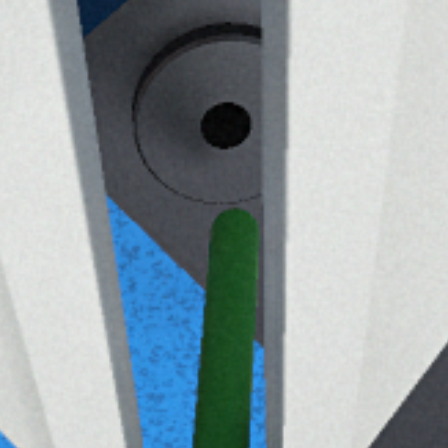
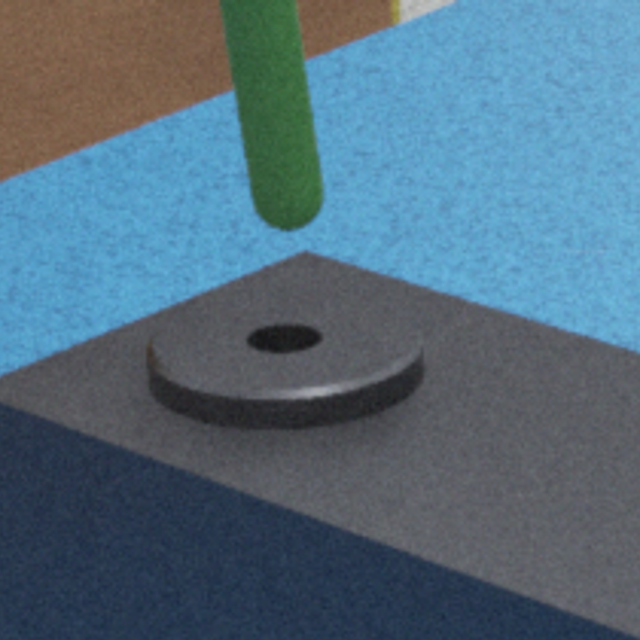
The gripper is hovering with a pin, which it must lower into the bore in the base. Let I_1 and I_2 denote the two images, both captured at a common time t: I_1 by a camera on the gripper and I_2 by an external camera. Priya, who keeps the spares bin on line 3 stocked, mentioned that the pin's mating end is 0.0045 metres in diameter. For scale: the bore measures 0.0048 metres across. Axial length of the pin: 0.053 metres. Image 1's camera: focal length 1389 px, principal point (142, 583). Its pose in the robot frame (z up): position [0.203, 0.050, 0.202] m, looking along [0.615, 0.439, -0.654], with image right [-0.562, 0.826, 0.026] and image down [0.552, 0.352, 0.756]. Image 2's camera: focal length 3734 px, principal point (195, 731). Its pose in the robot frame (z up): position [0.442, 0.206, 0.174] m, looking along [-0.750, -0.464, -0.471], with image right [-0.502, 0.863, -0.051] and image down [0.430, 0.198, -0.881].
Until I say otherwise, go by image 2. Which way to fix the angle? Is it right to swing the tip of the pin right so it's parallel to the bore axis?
No

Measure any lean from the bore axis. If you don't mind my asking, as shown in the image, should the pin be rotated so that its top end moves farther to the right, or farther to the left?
Its top end should move 6.2° farther to the right.

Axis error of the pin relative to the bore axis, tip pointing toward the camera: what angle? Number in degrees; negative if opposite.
-1.8

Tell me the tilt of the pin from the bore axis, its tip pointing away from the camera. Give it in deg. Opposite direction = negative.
1.8

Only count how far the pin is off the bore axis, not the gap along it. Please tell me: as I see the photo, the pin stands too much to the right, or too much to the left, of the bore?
Too much to the right

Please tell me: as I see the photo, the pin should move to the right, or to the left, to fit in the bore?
To the left

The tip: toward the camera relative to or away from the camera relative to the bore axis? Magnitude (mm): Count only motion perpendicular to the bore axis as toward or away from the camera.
4.0 mm toward

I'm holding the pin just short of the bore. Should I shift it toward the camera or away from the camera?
I should shift it away from the camera.

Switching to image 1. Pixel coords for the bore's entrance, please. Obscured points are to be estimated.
(226, 125)

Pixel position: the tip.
(236, 219)

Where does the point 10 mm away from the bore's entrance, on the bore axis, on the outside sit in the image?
(233, 187)

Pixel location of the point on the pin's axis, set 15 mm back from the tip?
(228, 327)

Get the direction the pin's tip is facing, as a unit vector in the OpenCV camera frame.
[0.08, -0.77, 0.63]

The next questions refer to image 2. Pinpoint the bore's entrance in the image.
(284, 338)

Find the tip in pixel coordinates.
(293, 227)

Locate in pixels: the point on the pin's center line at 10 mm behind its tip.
(268, 71)

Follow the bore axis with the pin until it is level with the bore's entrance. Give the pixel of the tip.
(298, 362)

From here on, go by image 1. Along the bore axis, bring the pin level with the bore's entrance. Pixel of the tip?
(229, 164)
